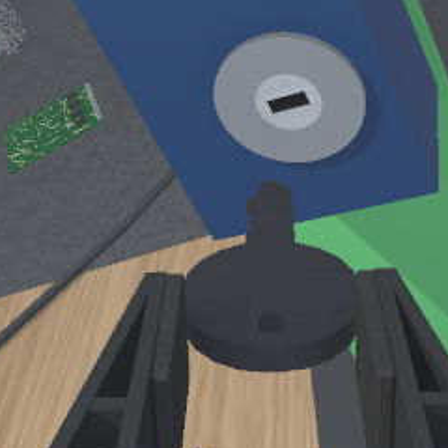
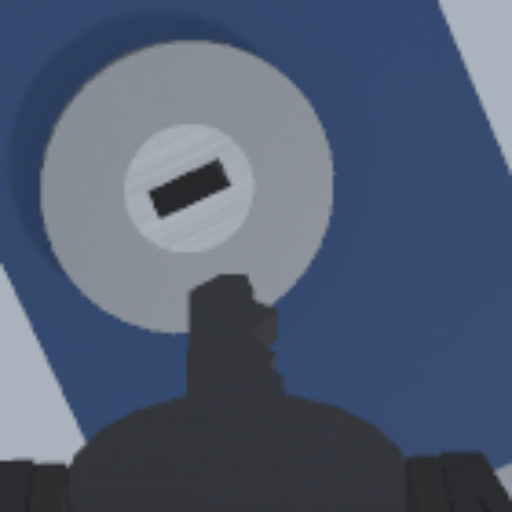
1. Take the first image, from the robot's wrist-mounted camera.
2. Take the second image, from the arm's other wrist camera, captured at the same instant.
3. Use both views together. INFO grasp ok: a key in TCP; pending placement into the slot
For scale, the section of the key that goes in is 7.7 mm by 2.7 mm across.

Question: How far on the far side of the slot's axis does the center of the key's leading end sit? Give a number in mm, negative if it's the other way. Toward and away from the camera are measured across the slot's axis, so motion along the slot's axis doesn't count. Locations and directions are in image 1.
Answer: -2.9

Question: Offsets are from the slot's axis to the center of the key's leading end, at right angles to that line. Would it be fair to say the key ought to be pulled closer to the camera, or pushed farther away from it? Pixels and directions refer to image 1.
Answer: pushed

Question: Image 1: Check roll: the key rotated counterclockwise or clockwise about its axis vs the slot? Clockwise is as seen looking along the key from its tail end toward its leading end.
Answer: clockwise

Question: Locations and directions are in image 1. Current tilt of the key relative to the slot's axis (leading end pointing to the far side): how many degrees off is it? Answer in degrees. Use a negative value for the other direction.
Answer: 15

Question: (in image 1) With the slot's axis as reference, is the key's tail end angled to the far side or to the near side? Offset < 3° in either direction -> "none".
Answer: near side

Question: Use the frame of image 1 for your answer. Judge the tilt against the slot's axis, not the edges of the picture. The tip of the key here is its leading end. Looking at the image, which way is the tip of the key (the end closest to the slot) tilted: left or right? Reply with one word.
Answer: left

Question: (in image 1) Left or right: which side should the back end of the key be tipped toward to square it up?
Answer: Left
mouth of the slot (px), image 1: (288, 102)
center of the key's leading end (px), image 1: (268, 187)
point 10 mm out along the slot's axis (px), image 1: (281, 132)
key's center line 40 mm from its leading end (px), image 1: (271, 334)
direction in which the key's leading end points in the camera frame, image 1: [0.00, -0.30, 0.95]
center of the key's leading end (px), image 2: (233, 287)
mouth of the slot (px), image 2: (189, 188)
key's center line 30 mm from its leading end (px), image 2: (237, 486)
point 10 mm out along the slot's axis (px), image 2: (204, 208)
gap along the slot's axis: 29.4 mm
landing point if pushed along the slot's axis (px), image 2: (185, 215)
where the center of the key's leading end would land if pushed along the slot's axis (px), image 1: (290, 90)
